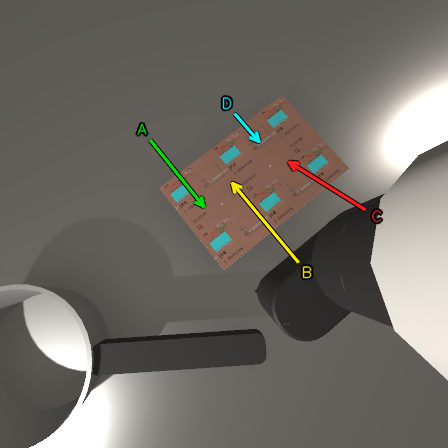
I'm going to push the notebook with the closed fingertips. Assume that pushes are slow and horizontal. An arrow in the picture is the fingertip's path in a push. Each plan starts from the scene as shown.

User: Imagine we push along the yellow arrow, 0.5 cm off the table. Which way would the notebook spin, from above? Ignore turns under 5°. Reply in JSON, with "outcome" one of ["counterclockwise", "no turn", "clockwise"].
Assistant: {"outcome": "clockwise"}

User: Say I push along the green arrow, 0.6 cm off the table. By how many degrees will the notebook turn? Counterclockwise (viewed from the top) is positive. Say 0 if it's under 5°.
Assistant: 21

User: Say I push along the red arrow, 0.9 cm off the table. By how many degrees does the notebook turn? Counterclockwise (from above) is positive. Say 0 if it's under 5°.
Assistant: 19
